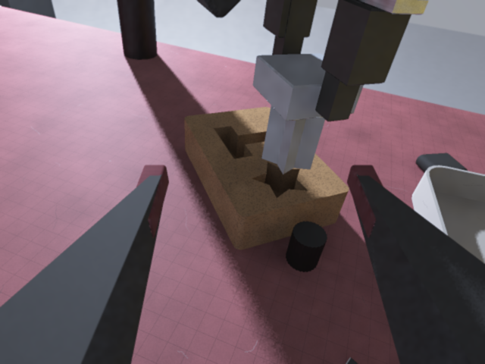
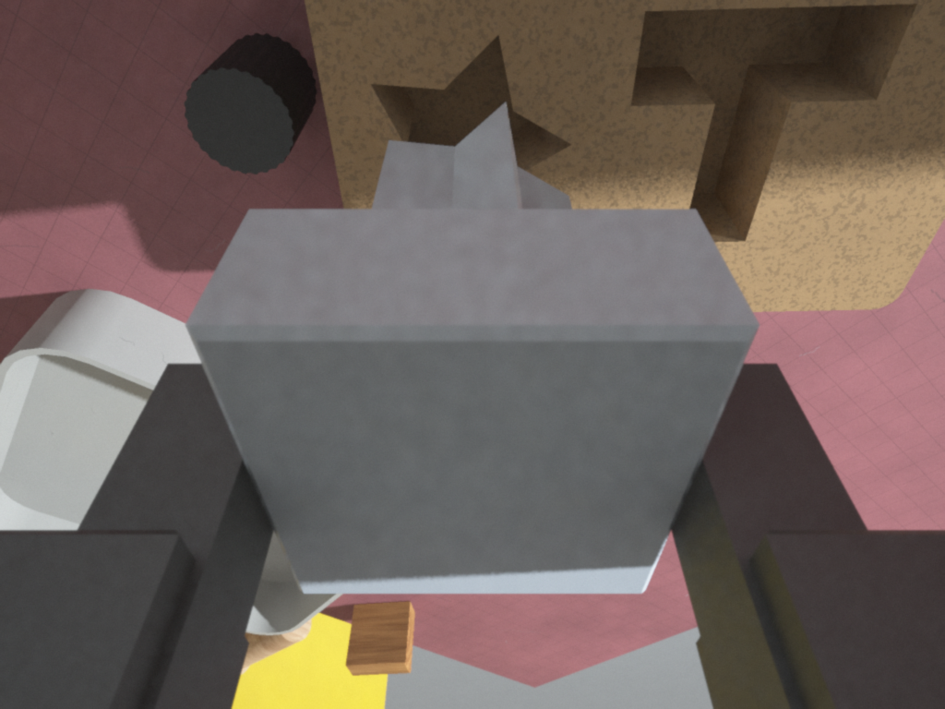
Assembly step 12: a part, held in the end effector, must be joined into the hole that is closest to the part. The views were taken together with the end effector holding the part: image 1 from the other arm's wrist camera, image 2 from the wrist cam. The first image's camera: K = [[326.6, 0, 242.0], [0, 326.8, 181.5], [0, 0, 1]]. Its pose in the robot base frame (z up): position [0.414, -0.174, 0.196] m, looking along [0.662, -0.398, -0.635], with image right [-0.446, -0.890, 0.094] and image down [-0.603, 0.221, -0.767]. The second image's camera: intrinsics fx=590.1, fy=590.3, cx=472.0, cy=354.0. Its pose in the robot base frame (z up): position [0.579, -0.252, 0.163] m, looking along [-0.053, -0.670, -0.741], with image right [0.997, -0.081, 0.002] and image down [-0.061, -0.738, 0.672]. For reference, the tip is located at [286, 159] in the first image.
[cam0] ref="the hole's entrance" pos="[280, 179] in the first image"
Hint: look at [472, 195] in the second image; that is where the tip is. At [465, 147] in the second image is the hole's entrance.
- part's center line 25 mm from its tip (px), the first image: [293, 131]
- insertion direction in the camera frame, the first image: [-0.09, 0.77, 0.63]
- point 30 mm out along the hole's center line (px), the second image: [463, 214]
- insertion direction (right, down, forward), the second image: [0.00, -0.67, 0.74]
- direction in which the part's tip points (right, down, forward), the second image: [0.00, -0.68, 0.73]
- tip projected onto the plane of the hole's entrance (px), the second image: [472, 159]
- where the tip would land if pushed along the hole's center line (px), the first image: [282, 177]
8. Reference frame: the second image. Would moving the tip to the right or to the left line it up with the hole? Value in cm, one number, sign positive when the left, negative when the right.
0.2
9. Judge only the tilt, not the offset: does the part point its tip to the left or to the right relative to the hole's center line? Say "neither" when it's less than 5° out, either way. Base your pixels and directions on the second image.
neither
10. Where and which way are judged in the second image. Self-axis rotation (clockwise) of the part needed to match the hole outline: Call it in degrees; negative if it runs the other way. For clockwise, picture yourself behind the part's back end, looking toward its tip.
-1
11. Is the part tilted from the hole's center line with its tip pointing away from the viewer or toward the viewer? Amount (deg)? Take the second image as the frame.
1° toward
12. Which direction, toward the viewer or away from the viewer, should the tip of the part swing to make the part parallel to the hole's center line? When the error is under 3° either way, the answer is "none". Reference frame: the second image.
none
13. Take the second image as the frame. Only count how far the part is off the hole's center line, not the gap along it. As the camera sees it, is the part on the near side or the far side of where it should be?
the far side
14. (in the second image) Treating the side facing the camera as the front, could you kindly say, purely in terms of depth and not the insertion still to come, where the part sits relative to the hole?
Behind it
